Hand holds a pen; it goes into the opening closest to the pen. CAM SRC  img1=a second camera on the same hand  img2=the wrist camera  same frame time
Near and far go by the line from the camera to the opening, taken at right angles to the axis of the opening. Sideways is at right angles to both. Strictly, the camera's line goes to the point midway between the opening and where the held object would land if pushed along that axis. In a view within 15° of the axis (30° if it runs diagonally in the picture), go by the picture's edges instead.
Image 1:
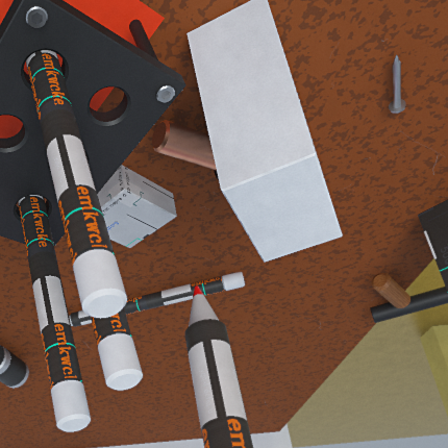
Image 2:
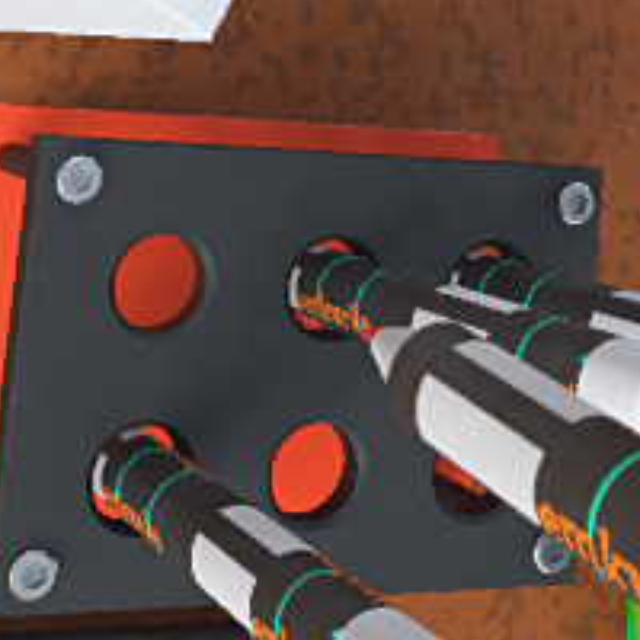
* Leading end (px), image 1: (196, 287)
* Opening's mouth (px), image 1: (109, 106)
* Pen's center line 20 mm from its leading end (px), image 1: (208, 348)
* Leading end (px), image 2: (369, 332)
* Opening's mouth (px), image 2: (163, 284)
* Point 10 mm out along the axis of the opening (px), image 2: (184, 293)
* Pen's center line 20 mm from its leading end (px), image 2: (462, 395)
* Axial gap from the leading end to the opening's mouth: 82.9 mm
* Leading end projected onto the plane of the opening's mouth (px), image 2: (141, 243)
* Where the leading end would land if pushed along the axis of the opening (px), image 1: (127, 104)
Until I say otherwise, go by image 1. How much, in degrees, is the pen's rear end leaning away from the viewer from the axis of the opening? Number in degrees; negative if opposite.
-4
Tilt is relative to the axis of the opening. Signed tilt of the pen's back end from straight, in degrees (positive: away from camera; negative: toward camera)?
-4°
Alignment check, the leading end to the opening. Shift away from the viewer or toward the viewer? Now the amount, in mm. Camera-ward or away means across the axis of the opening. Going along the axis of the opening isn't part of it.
Toward, 2.3 mm
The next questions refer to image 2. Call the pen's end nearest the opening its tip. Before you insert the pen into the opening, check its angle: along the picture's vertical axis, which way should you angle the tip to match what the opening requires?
Down
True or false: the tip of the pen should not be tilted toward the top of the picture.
True
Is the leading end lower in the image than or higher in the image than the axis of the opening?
Higher
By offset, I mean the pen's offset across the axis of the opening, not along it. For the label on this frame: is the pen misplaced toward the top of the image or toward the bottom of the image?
Top
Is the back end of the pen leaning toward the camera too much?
No
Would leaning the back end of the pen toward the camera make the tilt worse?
No
